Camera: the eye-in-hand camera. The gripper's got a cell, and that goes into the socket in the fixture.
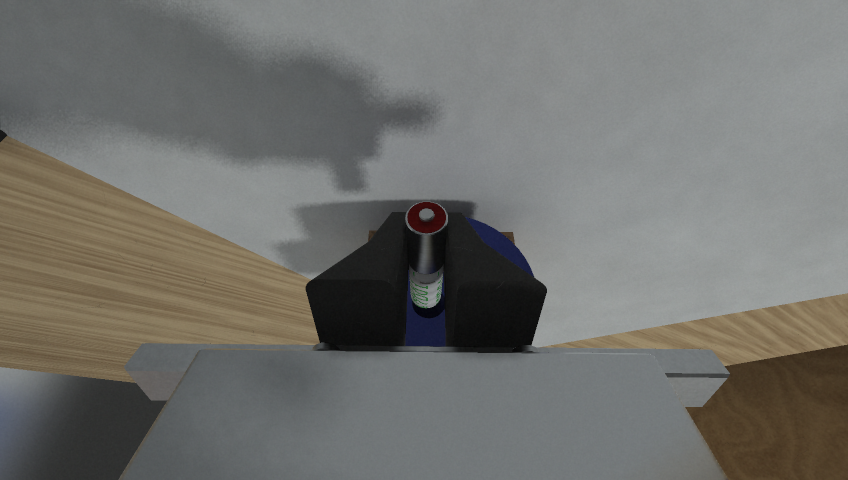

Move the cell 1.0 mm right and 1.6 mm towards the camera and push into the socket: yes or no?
No. That move goes the wrong way. Shift the cell 1.0 mm right and 1.6 mm away from the camera. Then guide it straight in.
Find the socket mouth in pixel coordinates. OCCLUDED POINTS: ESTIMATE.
(428, 302)
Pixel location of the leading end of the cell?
(425, 294)
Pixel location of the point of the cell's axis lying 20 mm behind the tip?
(426, 265)
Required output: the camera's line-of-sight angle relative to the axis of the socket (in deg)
24
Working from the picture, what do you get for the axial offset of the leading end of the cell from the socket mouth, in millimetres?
10.2
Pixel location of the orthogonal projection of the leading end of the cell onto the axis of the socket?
(429, 290)
